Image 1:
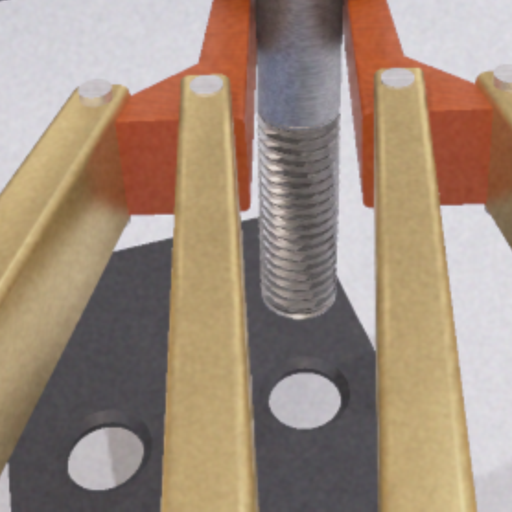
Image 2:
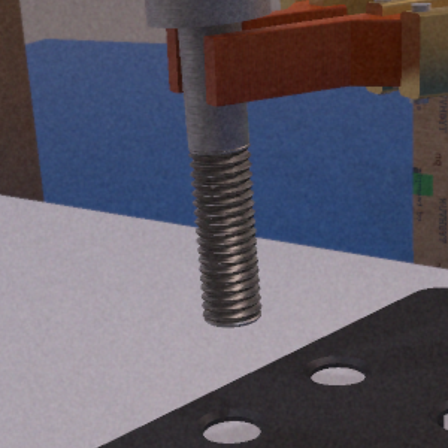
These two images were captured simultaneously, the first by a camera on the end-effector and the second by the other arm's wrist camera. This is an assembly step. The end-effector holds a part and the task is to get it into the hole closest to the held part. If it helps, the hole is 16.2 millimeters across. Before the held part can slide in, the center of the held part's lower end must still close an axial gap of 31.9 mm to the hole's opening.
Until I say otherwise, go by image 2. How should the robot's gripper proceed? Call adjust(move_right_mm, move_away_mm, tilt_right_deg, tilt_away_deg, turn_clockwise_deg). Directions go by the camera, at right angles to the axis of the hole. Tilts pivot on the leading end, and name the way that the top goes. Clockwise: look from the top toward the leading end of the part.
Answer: adjust(-2.2, -0.8, 1, -2, 0)
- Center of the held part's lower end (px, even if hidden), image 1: (298, 293)
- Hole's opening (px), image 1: (304, 392)
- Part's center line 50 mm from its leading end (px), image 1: (298, 89)
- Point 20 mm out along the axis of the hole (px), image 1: (301, 326)
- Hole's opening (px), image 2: (231, 425)
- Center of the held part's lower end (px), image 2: (232, 317)
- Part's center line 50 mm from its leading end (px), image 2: (218, 133)
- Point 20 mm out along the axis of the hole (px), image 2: (227, 359)
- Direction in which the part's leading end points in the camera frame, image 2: [0.11, 0.94, 0.33]
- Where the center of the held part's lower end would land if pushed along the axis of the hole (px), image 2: (239, 423)
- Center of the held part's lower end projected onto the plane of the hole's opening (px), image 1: (303, 401)
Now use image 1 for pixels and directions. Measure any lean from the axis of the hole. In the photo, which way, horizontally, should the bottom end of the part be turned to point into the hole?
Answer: Right
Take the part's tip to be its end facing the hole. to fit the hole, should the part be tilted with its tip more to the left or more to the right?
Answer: right
